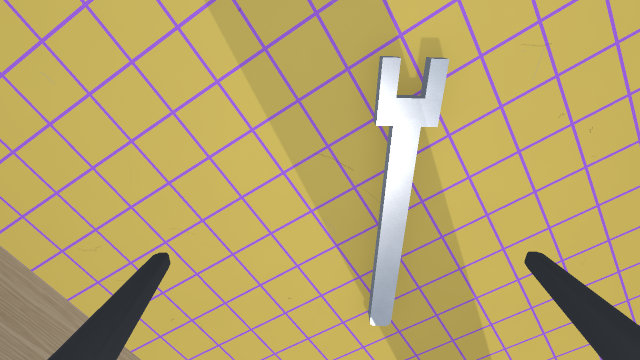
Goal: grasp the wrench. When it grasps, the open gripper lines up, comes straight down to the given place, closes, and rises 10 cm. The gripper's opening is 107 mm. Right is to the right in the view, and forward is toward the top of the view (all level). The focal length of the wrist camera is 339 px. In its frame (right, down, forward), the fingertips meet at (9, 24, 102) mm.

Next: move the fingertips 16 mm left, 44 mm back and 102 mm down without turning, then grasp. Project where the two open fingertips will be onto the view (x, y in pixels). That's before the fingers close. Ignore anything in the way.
(220, 213) and (391, 213)

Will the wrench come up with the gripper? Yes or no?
No

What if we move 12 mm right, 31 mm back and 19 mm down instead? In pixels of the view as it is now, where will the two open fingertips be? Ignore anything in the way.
(234, 293) and (509, 291)

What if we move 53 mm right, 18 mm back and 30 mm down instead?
(340, 247) and (603, 246)

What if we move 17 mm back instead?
(179, 303) and (512, 301)
